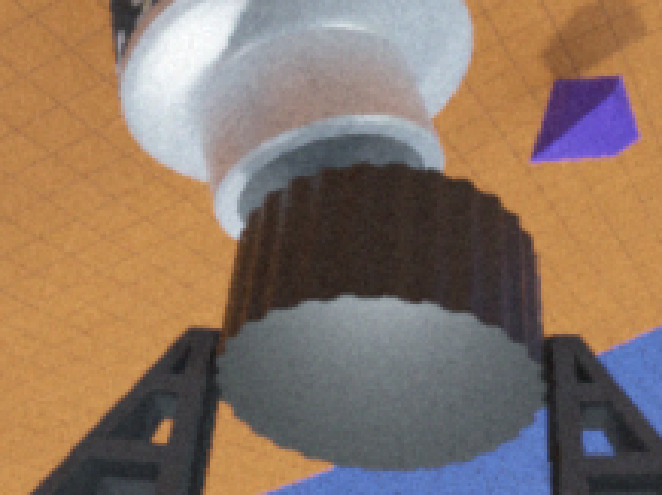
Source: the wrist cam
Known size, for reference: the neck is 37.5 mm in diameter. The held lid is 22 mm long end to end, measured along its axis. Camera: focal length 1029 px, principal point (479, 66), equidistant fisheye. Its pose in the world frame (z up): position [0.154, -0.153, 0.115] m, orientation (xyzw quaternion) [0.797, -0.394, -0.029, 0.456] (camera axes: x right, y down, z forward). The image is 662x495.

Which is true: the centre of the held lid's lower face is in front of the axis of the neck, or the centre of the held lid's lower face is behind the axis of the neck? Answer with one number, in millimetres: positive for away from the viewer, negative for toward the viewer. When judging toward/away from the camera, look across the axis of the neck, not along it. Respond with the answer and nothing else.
-4.0

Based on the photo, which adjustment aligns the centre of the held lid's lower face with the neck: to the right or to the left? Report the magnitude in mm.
4.7 mm left

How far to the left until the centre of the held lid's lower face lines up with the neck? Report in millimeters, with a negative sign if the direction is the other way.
4.7

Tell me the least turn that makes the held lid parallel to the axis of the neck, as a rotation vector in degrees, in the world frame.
[21, 4, 0]

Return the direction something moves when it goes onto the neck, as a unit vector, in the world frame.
[0.00, 0.00, -1.00]

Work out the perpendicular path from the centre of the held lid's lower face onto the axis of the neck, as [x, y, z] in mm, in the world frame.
[-6.1, 0.1, 0.0]

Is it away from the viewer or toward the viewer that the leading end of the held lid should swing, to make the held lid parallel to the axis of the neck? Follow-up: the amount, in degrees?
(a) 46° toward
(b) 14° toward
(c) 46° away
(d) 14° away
b
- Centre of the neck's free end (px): (332, 193)
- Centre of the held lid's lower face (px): (387, 267)
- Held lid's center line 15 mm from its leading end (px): (381, 352)
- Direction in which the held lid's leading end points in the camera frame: [-0.01, -0.64, 0.77]
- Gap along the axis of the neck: 17.4 mm
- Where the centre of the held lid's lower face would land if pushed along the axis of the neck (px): (357, 171)
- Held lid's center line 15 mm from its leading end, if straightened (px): (416, 358)
